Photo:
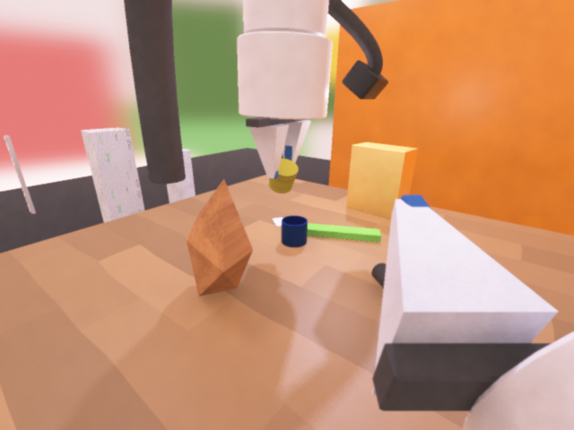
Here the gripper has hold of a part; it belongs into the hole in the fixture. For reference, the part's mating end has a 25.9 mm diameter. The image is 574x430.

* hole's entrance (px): (294, 220)
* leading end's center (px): (280, 185)
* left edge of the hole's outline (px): (282, 220)
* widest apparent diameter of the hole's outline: 24 px
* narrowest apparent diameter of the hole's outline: 10 px
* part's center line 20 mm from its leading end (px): (283, 170)
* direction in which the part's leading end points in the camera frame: [-0.18, 0.69, 0.70]
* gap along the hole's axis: 41.4 mm
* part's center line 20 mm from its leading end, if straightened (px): (280, 166)
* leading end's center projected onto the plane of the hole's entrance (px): (280, 222)

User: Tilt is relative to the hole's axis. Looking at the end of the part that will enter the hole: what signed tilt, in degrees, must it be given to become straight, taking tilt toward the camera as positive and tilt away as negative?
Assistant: 23.3°

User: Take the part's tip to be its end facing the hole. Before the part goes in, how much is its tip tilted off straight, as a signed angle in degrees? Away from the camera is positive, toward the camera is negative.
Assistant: +23.3°

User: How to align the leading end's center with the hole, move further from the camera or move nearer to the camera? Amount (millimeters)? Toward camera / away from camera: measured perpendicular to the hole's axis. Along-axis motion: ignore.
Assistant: Can't tell exactly from this view: somewhere between 3.0 mm further and 15.0 mm further. A closer look or another angle would help.

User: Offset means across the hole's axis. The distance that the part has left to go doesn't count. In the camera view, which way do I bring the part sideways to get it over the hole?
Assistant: To the right

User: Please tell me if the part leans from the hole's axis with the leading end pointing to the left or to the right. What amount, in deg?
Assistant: left, 9.9°

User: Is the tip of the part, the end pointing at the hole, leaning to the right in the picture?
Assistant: No
